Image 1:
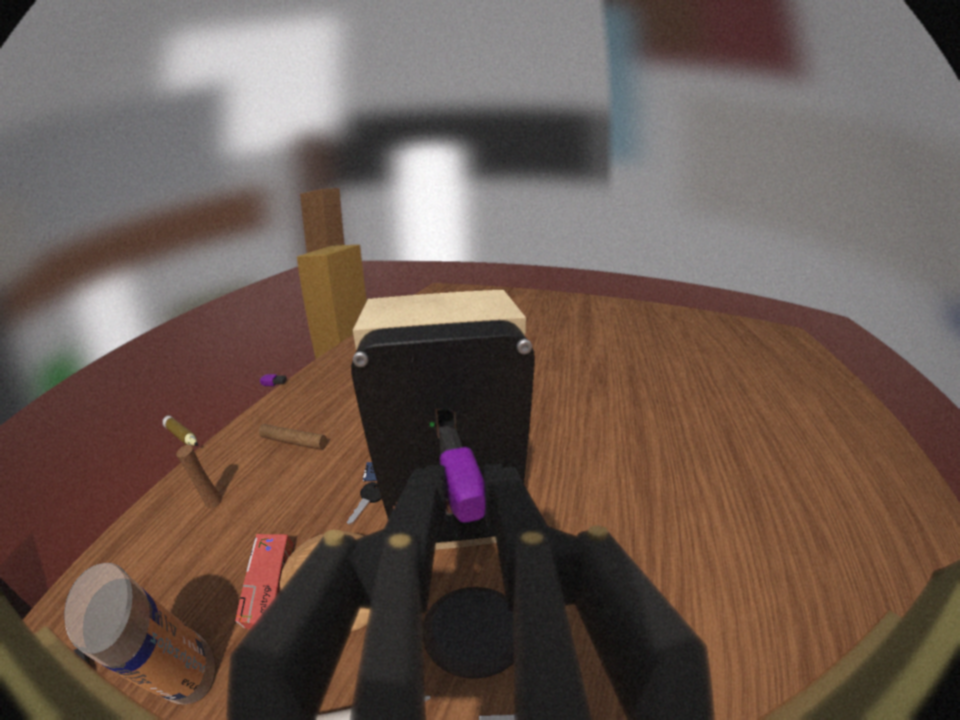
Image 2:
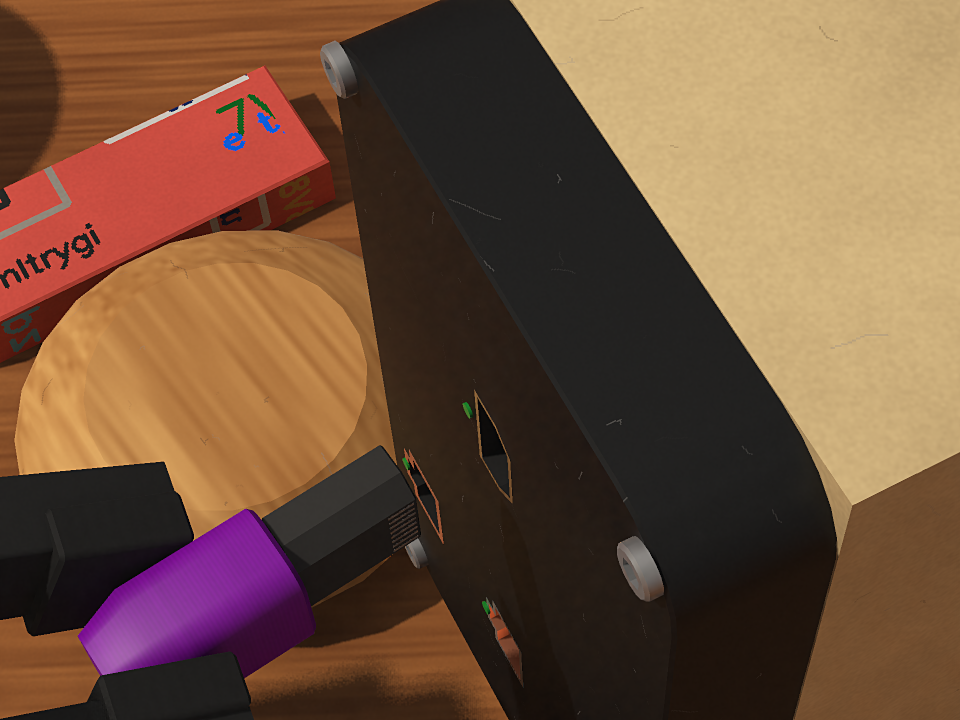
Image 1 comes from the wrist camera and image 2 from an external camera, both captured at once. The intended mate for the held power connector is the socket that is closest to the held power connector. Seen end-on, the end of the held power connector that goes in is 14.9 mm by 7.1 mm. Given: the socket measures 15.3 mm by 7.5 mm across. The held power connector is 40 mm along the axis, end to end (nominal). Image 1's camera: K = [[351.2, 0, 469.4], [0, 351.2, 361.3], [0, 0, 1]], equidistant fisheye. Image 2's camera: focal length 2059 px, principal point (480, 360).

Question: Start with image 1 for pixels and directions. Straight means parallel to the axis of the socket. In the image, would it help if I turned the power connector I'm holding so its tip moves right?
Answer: Yes
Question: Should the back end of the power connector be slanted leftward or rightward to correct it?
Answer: It should be slanted leftward.
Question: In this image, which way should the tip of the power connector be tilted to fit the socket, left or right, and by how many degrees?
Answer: Right, 7 degrees
